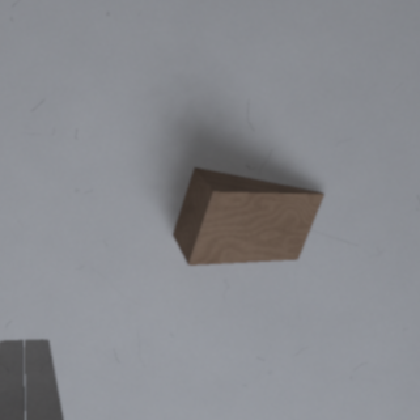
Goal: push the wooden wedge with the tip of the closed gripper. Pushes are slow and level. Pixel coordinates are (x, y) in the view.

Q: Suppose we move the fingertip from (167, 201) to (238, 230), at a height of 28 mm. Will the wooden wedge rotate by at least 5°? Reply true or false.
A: false
